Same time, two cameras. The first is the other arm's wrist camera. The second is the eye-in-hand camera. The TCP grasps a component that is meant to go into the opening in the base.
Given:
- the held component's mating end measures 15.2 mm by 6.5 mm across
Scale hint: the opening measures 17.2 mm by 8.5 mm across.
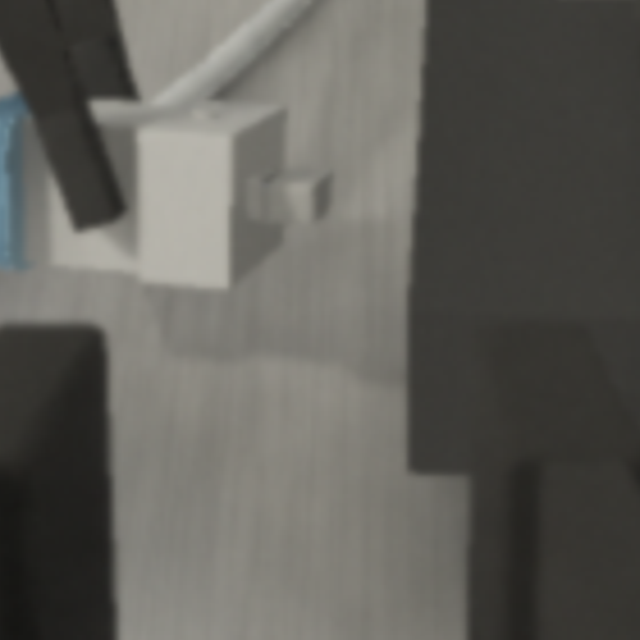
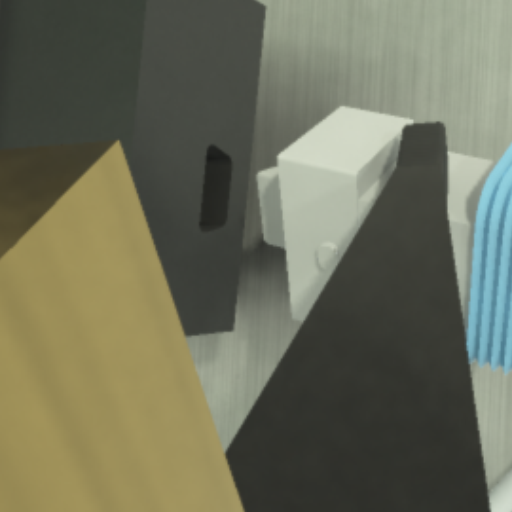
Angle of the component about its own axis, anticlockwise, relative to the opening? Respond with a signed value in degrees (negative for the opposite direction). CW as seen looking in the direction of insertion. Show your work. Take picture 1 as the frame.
Across its tip, its midline runs from (321, 217) to (322, 177)
Matched to the opening, that would run from (324, 212) to (320, 182)
So it's rolled about 32° anticlockwise
So: 32
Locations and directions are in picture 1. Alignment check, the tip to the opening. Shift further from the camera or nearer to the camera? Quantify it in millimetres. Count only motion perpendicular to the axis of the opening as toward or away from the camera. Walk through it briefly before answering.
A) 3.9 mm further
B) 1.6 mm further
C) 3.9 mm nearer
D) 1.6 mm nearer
Picture 1: tip at (322, 197), opening at (417, 226)
Picture 2: tip at (269, 201), opening at (216, 190)
Let g be the gap along the axis, d the offset away from picture 1's camera, and s the offset downward in picture 1
s ≈ -3.9 mm
In picture 1 it looks 14.7 mm out along the axis: 1.0 g - 0.02 d = 14.7
In picture 2 it looks 1.3 mm across the axis (down is positive): 0.76 d - 0.65 s = 1.3
Solving: g = 14.7 mm, d = -1.6 mm
So: B
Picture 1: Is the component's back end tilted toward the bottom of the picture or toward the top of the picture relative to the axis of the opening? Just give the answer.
up
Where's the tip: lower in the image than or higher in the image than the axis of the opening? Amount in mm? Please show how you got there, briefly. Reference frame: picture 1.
Tip at (322, 197), opening at (417, 226)
Gap along the axis ≈ 14.7 mm
Pushed straight in, it lands at (418, 200)
Its miss has a component of 25.4 px toward the top of the picture
Scale that way ≈ 6.53 px/mm
Offset = 25.4 / 6.53 = 3.9 mm
So: 3.9 mm higher
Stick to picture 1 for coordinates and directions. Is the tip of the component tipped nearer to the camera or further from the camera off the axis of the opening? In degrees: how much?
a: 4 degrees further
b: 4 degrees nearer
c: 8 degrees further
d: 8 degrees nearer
d
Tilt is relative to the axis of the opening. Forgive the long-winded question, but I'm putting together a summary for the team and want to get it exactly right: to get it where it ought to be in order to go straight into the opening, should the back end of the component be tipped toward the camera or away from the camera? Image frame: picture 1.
Toward
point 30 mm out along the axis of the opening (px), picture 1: (223, 219)
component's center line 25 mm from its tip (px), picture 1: (166, 186)
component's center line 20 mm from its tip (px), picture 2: (367, 224)
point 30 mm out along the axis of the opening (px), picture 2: (354, 201)
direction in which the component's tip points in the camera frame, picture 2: [-0.94, -0.22, 0.25]
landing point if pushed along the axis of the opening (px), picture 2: (203, 195)
